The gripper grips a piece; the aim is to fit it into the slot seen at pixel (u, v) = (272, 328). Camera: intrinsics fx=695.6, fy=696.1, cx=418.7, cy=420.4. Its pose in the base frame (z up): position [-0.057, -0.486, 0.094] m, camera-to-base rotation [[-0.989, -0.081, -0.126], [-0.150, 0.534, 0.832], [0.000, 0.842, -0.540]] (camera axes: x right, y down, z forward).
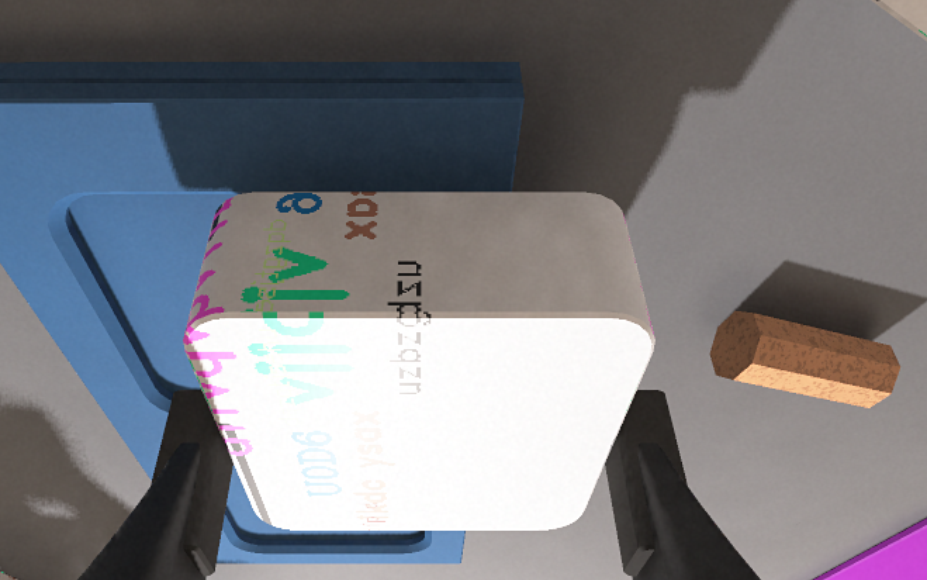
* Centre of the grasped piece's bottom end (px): (419, 334)
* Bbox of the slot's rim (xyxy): [44, 202, 430, 414]
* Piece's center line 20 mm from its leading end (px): (419, 434)
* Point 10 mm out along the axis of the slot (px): (265, 371)
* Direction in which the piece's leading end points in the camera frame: [0.00, -0.83, 0.56]
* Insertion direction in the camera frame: [0.00, -0.84, 0.54]
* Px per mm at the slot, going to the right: 5.4
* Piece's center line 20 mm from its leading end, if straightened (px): (419, 436)
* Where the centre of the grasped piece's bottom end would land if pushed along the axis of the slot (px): (419, 289)

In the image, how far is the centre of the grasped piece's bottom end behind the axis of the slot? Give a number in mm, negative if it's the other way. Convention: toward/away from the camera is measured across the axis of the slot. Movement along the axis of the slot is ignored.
-14.3

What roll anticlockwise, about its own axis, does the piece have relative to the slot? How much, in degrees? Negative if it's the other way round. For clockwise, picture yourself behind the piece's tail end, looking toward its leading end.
-0.1

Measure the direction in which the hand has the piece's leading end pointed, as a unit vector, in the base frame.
[0.00, 0.02, -1.00]

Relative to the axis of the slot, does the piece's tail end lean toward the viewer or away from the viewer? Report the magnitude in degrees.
Toward, 1.4°

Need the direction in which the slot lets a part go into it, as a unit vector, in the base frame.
[0.00, 0.00, -1.00]

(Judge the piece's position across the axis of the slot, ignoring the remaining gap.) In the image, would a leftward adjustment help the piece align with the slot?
Yes

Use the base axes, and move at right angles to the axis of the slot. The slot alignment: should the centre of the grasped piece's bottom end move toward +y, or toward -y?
+y

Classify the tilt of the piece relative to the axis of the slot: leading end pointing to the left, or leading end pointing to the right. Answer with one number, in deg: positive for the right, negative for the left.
0.2
